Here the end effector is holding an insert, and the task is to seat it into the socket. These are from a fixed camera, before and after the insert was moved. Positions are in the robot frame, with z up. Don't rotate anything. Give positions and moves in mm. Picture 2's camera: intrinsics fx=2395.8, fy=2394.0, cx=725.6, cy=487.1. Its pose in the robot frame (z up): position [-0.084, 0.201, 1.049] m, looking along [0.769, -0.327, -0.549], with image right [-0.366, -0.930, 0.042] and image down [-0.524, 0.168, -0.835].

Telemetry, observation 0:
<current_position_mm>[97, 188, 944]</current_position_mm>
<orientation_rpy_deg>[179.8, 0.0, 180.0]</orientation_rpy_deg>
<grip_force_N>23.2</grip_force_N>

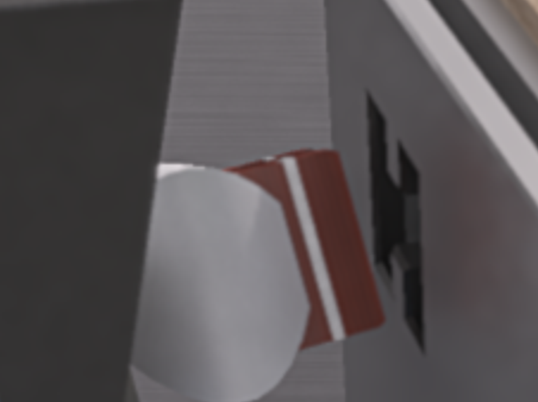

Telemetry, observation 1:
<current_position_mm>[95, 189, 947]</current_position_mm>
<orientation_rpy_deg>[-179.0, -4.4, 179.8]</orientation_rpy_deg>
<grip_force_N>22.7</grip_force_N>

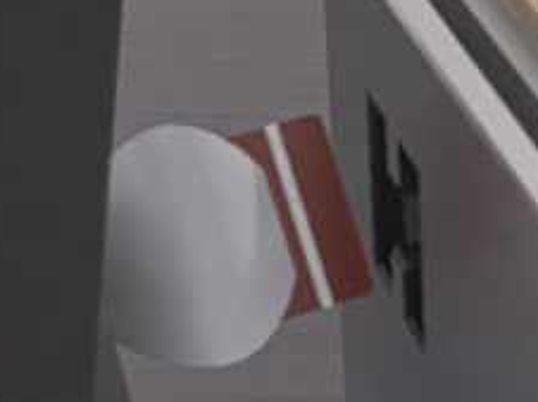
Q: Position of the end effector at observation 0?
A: [97, 188, 944]
